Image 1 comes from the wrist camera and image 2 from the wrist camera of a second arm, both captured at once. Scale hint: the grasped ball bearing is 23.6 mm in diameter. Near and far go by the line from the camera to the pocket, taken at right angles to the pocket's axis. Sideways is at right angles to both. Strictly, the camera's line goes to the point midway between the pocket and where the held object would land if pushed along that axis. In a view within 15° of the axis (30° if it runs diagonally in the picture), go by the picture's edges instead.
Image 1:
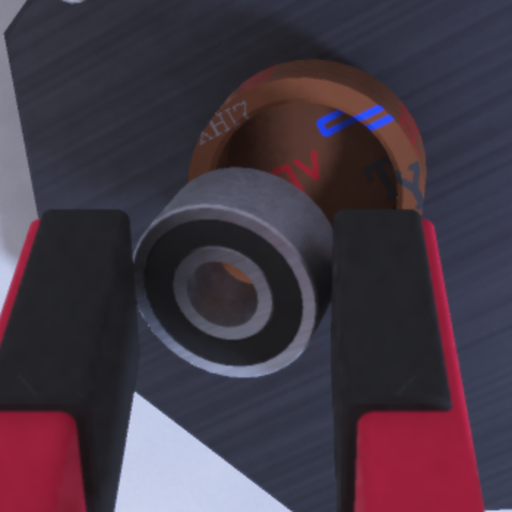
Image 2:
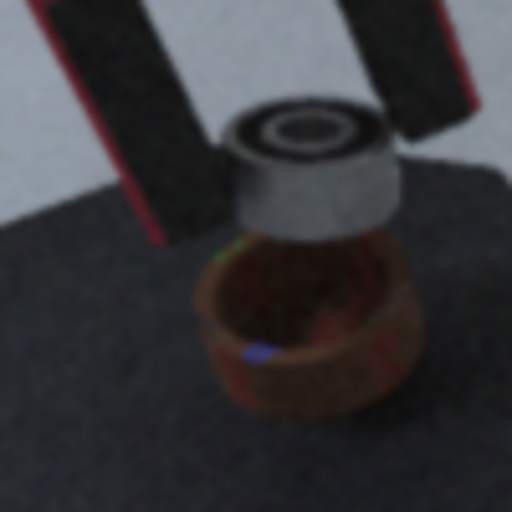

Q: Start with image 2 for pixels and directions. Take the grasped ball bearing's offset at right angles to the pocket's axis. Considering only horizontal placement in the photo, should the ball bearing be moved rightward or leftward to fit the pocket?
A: It should be moved leftward.

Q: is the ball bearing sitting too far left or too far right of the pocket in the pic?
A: too far right

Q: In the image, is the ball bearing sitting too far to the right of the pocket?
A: Yes

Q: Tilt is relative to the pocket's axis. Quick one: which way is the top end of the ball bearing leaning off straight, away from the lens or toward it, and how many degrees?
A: Away from the lens, 9.5°

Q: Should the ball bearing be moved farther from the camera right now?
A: No

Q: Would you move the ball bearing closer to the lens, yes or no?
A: Yes

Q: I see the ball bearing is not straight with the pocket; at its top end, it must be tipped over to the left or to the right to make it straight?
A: It must be tipped to the left.

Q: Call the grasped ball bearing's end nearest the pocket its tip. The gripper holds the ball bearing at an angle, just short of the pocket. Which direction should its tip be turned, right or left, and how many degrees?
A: Right, 8.7 degrees
